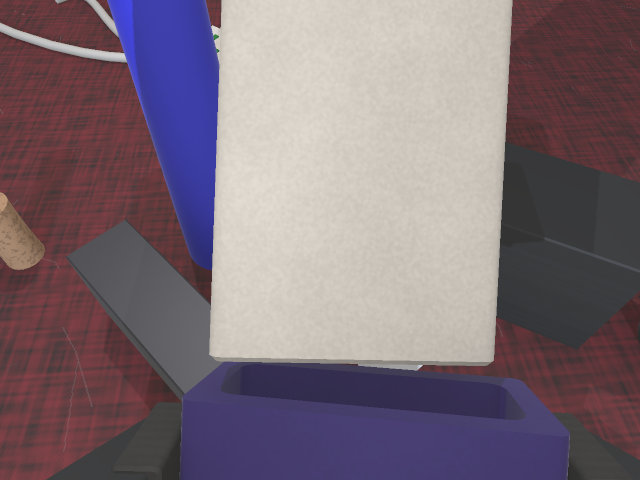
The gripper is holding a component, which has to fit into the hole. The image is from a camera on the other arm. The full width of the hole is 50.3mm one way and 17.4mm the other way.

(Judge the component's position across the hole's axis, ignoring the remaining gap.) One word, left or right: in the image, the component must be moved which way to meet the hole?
right

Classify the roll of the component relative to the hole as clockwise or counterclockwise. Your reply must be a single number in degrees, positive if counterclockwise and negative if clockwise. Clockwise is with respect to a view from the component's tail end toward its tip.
12

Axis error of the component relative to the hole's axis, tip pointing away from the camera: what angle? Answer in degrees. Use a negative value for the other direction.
0

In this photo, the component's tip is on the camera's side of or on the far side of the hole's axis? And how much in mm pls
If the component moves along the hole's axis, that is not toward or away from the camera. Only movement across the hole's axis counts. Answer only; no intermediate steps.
0.5 mm to the far side
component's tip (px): (349,352)
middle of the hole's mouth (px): (367,388)
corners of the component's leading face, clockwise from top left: (224,341), (460,346), (490,366), (213,361)
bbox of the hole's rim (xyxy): [214, 362, 532, 421]
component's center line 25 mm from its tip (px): (355,213)
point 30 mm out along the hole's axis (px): (375,219)
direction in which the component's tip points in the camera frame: [-0.04, 1.00, 0.03]
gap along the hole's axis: 5.9 mm
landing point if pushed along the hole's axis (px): (348,385)
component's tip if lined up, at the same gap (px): (369,354)
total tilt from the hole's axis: 0 deg
